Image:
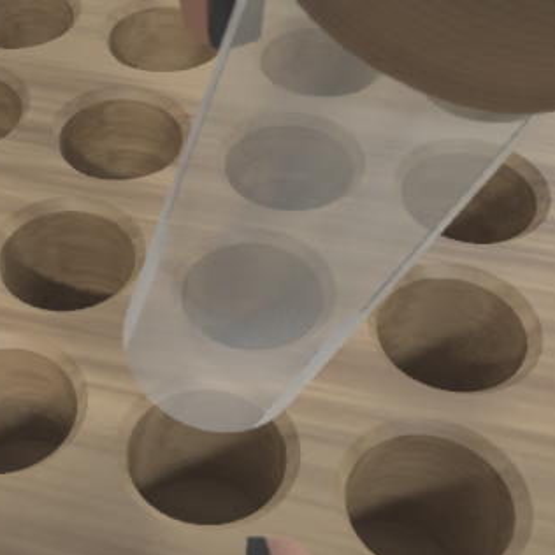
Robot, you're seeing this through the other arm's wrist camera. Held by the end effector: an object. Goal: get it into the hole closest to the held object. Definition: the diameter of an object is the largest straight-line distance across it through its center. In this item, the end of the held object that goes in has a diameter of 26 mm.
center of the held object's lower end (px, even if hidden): (213, 347)
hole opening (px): (206, 447)
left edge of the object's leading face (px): (131, 333)
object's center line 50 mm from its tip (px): (373, 77)
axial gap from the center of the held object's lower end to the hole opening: 25.6 mm
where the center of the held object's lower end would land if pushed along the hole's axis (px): (206, 447)
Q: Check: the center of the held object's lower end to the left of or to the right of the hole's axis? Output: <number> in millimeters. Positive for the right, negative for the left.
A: 0.0
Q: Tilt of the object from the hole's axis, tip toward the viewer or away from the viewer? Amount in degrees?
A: away, 11°
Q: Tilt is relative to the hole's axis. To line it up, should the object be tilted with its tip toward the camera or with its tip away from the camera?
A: Tilt it 11° with its tip toward the camera.
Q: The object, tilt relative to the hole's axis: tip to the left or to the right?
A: left
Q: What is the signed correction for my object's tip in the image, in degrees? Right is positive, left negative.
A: 14°
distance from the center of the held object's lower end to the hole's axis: 0.0 mm
